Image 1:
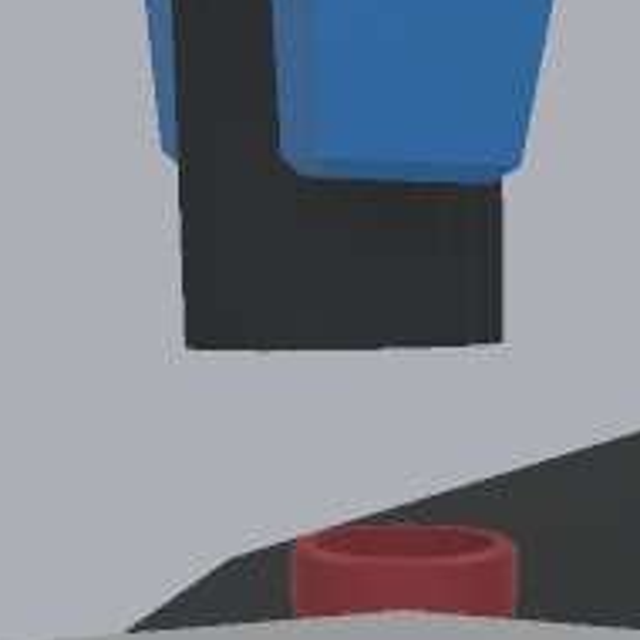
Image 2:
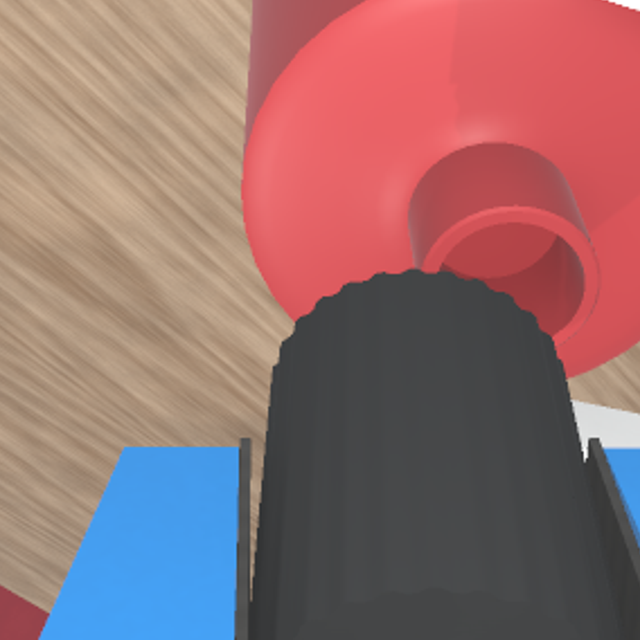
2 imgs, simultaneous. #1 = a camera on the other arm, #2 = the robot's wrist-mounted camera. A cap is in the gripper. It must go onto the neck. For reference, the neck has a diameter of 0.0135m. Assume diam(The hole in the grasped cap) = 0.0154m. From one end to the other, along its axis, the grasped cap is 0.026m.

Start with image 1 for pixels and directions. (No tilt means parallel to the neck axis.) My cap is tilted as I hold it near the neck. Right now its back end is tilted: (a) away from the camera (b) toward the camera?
a
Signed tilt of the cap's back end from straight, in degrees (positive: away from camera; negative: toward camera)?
+3°
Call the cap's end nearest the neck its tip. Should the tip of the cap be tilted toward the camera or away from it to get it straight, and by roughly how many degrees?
Away from the camera, 3°
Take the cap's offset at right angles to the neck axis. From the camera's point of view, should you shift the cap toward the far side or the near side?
The near side
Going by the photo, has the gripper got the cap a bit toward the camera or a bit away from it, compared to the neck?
A bit away from the camera, 7.0 mm.
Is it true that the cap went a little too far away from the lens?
Yes
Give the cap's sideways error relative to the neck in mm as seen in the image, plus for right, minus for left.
-3.6 mm
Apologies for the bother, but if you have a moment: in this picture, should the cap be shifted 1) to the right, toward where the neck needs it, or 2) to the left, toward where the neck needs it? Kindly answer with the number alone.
1
